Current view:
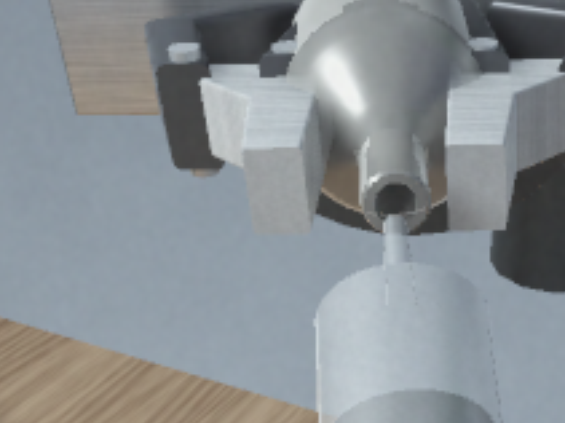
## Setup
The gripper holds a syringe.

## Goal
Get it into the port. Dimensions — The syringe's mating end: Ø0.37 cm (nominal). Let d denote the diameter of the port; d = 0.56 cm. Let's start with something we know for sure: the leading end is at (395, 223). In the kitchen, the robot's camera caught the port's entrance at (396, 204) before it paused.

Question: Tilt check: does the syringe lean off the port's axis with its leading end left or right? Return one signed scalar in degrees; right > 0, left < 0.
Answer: 0

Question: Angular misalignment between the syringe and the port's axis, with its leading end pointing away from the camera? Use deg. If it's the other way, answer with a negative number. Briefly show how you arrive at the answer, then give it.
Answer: If it were straight, the syringe would be seen about 25° from end-on
It's seen about 45° from end-on
Its back end leans 45 - 25 = 20° away from the camera, so its leading end points towards the camera
Answer: -20

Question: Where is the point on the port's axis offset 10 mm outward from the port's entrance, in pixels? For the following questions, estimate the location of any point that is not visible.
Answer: (399, 238)

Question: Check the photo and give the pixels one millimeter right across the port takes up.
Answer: 7.8

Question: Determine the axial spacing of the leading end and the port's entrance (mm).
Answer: 3.4 mm

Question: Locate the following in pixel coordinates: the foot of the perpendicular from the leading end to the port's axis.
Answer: (397, 215)

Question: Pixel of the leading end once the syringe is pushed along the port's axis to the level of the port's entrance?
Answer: (394, 211)

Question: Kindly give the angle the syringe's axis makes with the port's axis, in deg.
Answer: 20°
